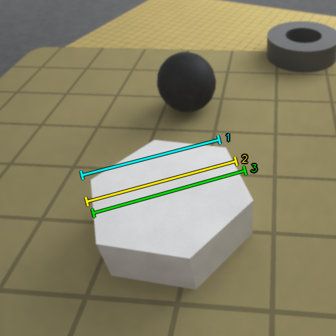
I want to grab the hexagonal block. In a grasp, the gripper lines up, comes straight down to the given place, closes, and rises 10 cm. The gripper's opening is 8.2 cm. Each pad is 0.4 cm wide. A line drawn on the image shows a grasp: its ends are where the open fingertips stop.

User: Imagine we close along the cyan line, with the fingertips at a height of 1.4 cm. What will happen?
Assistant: It slips out as the fingers close.
